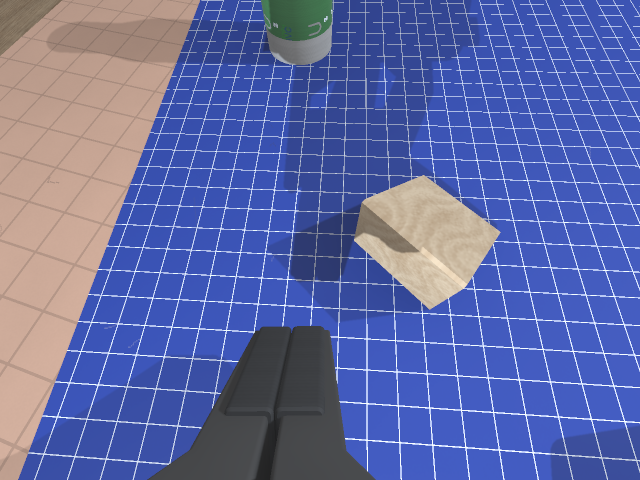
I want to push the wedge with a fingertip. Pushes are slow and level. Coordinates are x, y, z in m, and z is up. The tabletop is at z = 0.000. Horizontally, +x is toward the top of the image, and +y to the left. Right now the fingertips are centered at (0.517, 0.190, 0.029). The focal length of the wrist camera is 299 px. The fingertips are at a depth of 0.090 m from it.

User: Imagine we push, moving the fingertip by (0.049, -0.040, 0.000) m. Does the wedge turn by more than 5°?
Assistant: Yes
